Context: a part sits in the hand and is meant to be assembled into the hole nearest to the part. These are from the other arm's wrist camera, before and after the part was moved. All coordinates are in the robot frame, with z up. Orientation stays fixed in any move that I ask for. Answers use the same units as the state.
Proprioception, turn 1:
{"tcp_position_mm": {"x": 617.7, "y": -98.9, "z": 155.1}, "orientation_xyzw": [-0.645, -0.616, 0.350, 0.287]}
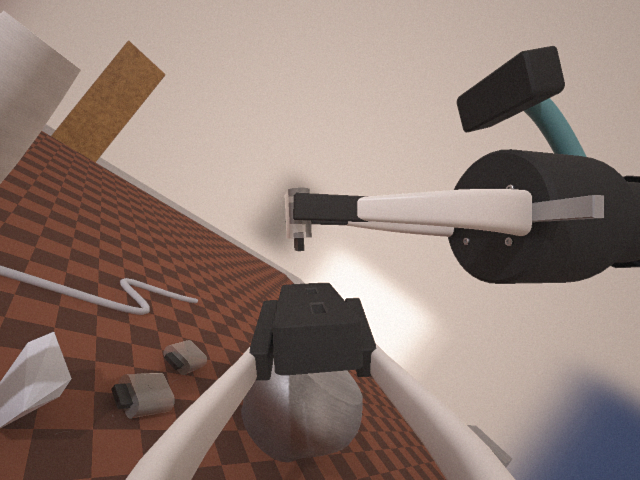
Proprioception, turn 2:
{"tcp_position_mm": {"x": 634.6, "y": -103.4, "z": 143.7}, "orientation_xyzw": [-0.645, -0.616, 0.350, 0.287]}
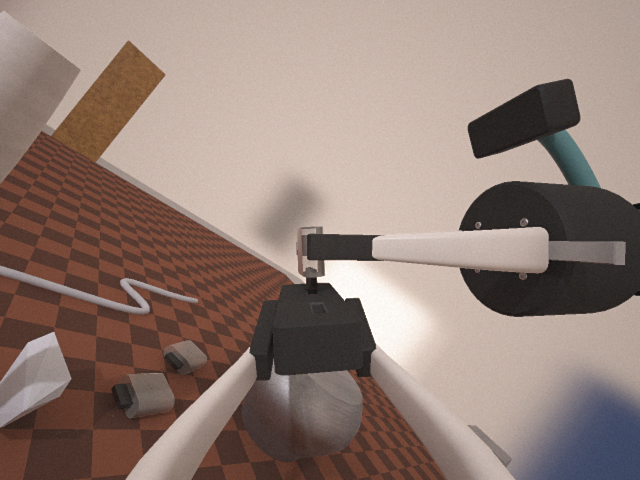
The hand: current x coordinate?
634.6

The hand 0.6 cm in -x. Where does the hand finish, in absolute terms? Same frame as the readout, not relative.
{"x": 628.6, "y": -103.4, "z": 143.7}

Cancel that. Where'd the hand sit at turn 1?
{"x": 617.7, "y": -98.9, "z": 155.1}
